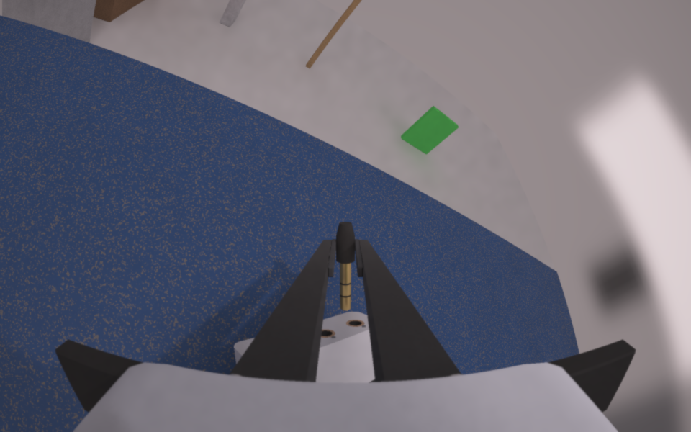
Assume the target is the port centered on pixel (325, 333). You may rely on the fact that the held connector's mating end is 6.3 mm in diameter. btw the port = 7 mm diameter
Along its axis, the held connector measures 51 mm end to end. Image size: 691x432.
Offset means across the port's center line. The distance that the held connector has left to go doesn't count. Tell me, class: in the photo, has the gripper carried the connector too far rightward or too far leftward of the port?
It has carried it too far rightward.
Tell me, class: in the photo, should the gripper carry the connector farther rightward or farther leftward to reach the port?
It should carry it farther leftward.
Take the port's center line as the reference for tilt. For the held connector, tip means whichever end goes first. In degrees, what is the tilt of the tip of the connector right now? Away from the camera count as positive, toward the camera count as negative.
+9°
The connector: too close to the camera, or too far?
Too far
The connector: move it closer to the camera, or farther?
Closer
